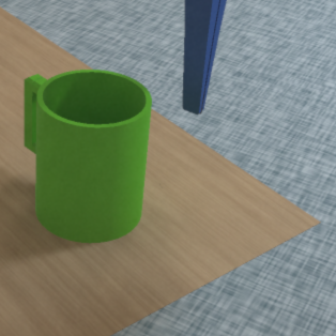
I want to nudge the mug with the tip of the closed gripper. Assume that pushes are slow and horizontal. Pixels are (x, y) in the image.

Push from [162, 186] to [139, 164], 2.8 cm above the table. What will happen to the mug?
It slides, and turns counterclockwise by about 20° (seen from above).
